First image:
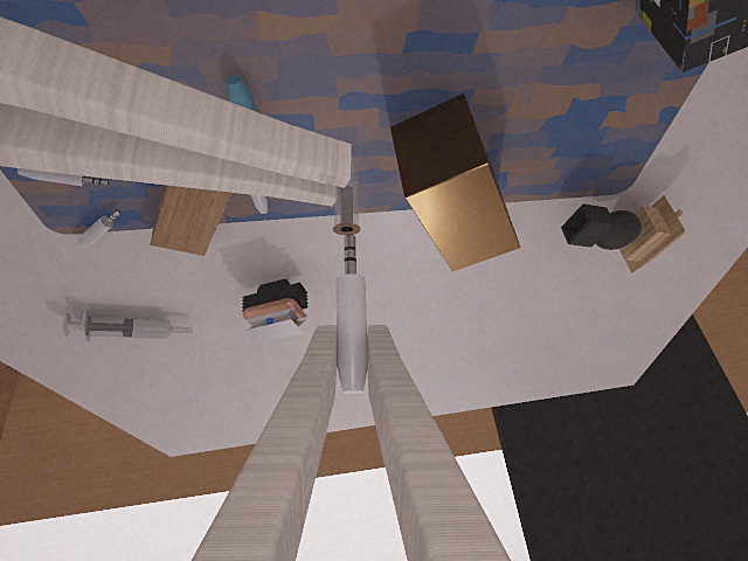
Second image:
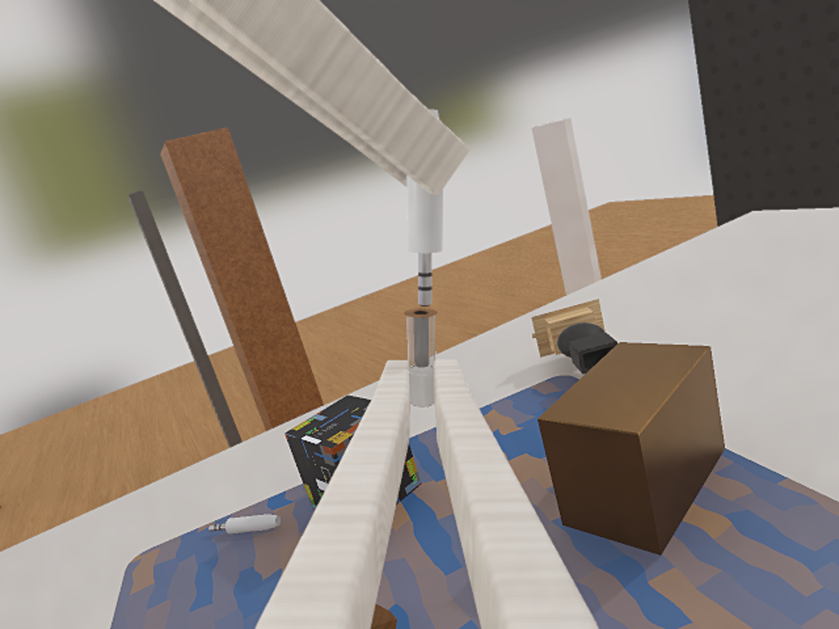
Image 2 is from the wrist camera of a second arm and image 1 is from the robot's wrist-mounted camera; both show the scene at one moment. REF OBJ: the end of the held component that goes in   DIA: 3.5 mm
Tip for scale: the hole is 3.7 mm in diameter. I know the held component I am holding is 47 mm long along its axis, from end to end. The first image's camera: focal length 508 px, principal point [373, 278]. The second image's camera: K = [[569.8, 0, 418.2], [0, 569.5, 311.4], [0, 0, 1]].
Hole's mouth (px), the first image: [346, 229]
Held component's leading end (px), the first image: [349, 235]
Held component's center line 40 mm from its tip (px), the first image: [352, 367]
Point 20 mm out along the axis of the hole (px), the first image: [346, 291]
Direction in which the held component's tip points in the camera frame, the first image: [-0.03, -0.94, 0.33]
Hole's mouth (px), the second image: [420, 312]
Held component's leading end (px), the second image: [425, 305]
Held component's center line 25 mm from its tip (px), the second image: [425, 205]
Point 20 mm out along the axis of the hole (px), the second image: [419, 233]
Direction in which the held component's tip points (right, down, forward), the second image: [0.00, 0.97, 0.25]
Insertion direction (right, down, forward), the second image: [0.02, 0.96, 0.28]
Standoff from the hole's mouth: 2 mm
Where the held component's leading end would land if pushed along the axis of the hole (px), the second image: [425, 311]
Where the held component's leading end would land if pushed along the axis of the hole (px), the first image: [349, 231]
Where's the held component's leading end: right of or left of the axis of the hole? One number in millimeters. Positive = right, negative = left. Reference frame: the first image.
1
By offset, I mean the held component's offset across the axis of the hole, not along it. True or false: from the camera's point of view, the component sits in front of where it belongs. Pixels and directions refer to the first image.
False
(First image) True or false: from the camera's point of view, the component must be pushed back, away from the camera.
False
